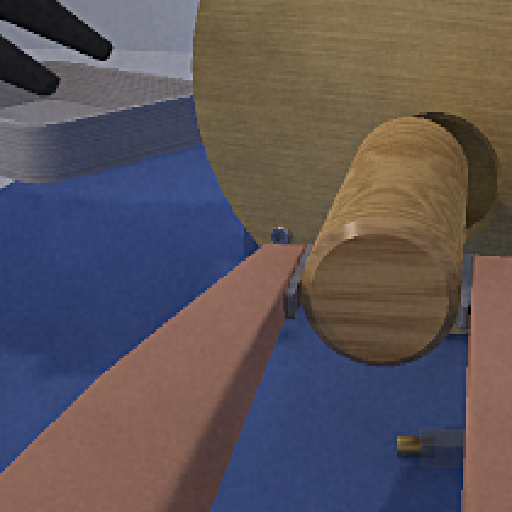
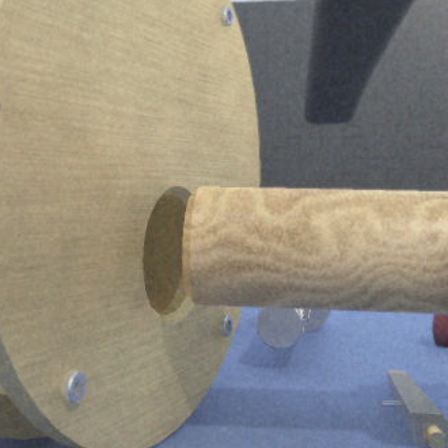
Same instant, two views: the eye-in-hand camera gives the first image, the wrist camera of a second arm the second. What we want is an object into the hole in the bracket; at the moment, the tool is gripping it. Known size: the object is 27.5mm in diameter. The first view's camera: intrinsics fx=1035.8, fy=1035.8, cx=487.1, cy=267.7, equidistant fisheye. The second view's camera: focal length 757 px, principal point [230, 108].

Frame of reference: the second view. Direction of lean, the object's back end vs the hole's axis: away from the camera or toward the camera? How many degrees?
Away, 18°
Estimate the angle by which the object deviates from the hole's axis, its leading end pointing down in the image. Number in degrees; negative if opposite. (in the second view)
0
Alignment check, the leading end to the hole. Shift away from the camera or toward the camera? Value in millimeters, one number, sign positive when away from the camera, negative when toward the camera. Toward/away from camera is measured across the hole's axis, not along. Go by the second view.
5.1
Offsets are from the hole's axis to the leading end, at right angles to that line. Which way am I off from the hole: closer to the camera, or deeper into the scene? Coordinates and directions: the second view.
Closer to the camera.
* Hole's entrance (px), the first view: [438, 178]
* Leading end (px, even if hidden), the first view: [411, 170]
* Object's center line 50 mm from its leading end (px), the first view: [393, 240]
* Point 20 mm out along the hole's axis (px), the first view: [408, 198]
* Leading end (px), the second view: [190, 244]
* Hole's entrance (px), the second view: [176, 254]
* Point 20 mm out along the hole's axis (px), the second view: [252, 256]
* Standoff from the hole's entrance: 6.1 mm
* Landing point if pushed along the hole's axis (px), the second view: [167, 244]
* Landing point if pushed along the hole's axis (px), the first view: [420, 165]
